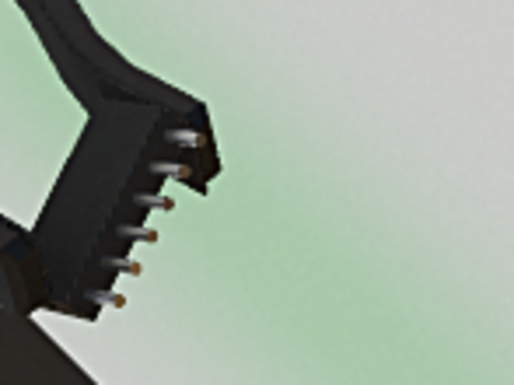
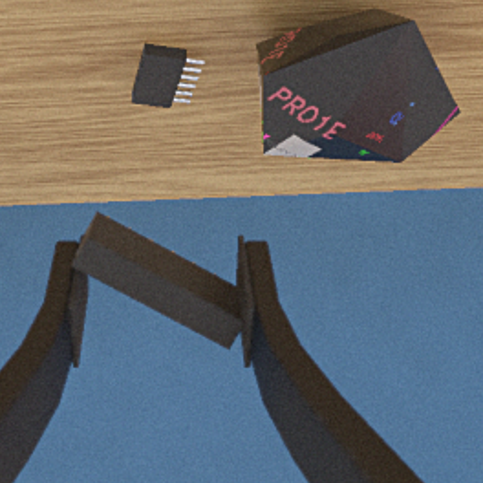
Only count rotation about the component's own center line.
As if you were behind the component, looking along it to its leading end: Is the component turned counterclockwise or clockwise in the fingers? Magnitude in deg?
Clockwise, 29°

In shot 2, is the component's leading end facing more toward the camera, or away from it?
Away

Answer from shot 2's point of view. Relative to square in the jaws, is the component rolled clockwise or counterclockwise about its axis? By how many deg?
Clockwise, 29°

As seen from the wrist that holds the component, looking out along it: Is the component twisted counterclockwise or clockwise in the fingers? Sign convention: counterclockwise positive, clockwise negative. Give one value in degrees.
-29

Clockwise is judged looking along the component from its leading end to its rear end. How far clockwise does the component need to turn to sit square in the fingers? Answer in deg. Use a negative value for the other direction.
+29
